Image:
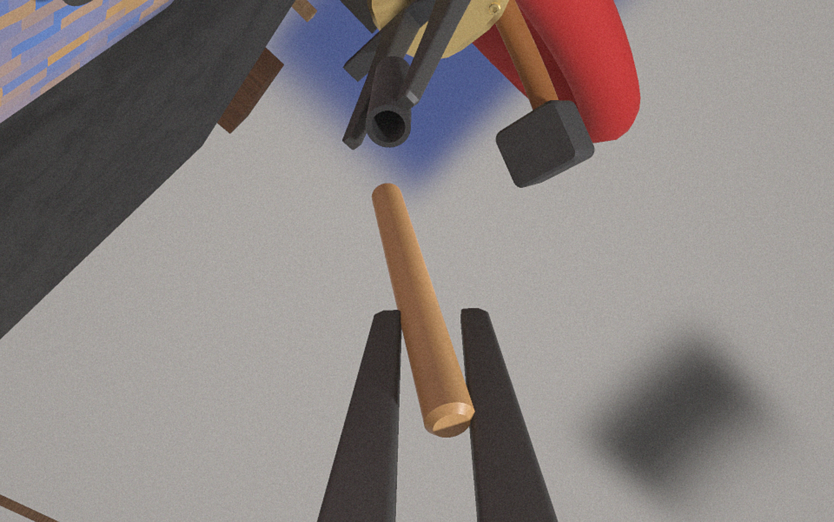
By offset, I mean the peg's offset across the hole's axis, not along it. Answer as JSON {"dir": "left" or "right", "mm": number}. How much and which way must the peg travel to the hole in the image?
{"dir": "left", "mm": 1.4}
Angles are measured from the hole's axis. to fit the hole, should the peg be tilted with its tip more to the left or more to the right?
right
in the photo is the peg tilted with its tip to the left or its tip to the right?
left
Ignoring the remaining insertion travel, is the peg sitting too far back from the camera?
Yes.
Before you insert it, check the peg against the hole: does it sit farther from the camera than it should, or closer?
Farther
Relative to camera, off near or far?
Far
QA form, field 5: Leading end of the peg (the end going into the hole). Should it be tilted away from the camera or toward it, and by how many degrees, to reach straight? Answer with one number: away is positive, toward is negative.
-5°
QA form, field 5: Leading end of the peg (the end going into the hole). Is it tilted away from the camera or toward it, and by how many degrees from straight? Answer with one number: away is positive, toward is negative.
5°
